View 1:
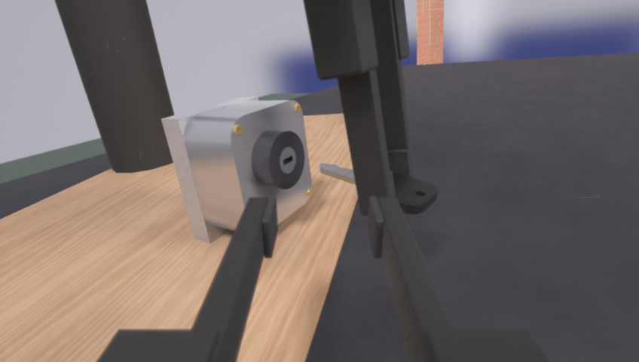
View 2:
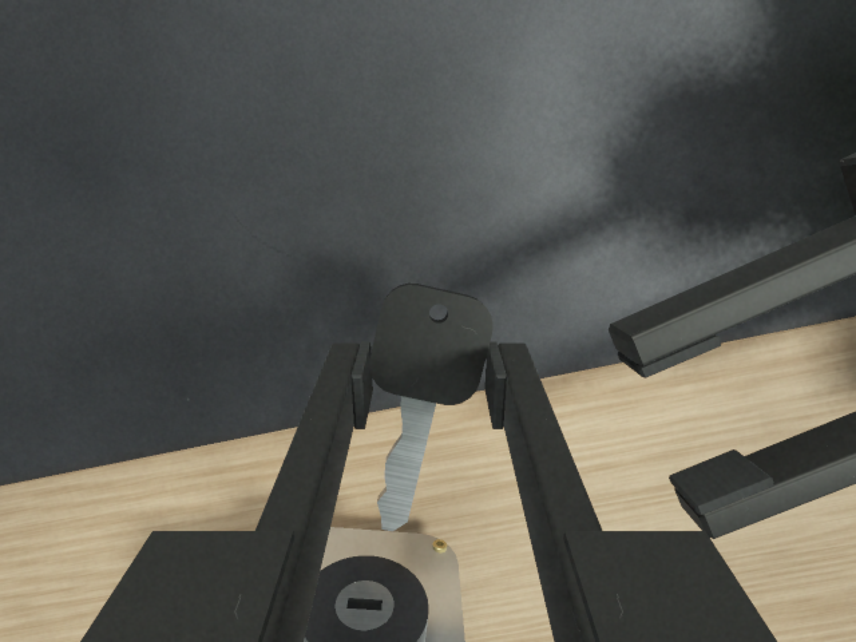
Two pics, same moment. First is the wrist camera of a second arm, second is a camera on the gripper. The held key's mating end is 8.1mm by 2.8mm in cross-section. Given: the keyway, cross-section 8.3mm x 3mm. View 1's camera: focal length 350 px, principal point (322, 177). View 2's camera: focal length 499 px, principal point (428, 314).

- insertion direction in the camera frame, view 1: [-0.85, -0.10, 0.51]
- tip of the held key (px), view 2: (387, 526)
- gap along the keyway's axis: 22.8 mm
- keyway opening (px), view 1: (288, 160)
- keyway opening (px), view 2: (364, 604)
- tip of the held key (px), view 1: (321, 166)
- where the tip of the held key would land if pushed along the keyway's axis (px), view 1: (283, 162)
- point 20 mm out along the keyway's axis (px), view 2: (369, 535)
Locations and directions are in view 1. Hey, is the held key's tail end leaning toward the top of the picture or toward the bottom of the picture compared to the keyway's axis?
down
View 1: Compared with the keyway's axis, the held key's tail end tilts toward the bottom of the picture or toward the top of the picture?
down
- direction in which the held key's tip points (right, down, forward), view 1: [-0.79, -0.27, 0.56]
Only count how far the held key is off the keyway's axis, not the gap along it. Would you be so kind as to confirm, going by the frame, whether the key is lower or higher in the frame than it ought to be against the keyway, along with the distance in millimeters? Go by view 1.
Lower, 1.5 mm
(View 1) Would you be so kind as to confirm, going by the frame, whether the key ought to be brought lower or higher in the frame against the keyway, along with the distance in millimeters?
Higher, 1.5 mm
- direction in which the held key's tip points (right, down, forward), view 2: [-0.22, 0.96, 0.15]
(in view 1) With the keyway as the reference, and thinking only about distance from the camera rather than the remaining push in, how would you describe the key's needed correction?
Further from the camera
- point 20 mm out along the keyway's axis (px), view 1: (320, 163)
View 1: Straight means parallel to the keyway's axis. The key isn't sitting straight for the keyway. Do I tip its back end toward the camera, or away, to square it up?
Away
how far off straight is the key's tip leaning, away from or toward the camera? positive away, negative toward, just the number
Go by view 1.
+4°
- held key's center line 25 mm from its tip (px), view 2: (411, 425)
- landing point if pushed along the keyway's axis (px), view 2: (380, 605)
